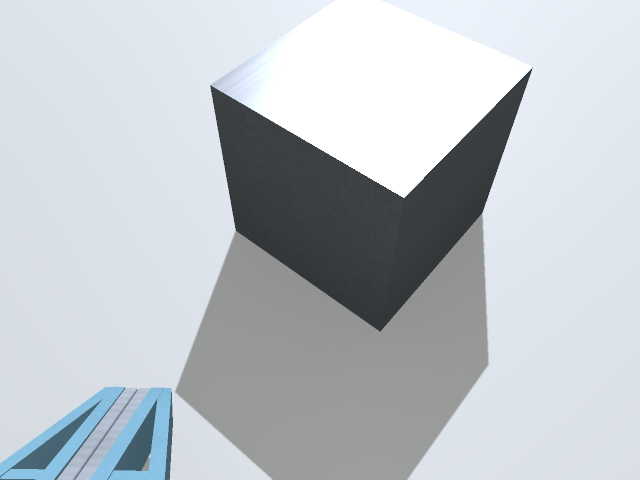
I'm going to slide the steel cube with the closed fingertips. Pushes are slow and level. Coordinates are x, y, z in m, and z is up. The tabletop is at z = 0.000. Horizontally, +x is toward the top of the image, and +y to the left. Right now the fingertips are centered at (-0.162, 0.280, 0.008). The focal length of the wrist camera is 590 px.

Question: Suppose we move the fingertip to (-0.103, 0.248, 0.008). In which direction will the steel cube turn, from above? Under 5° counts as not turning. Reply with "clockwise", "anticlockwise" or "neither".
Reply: clockwise
